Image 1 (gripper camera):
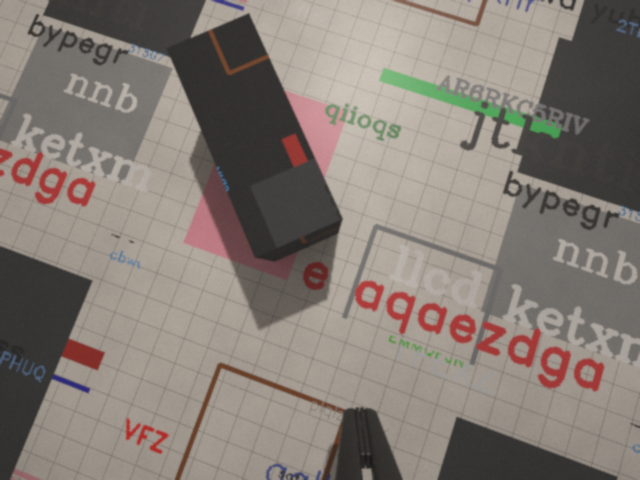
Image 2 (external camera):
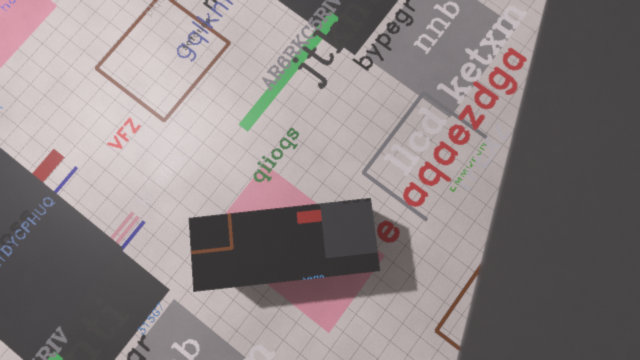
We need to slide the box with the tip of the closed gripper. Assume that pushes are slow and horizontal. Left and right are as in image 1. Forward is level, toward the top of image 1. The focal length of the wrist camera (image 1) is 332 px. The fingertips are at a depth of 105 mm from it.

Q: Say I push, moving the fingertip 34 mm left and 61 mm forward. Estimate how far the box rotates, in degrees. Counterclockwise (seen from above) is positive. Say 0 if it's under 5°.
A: -8

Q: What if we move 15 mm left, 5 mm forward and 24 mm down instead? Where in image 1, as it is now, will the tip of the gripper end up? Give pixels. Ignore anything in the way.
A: (315, 373)

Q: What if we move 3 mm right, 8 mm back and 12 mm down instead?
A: (366, 423)
